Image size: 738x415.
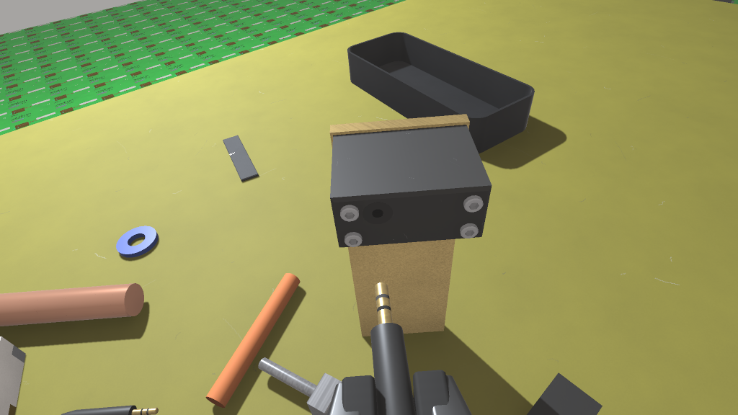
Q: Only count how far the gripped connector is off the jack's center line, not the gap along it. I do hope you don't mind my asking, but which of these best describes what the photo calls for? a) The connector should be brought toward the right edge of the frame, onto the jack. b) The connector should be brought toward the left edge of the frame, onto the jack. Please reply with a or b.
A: a

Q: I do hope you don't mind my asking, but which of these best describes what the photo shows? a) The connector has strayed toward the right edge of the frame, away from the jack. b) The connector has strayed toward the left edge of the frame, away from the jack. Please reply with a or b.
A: b

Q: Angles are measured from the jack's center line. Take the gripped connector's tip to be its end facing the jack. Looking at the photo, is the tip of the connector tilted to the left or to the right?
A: To the left.

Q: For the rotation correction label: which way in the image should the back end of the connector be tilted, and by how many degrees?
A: Left, 2°

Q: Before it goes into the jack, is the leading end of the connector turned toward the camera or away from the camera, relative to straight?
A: away

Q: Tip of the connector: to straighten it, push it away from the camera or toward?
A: Toward

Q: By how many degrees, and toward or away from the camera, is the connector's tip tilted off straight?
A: 2 degrees, away from the camera.
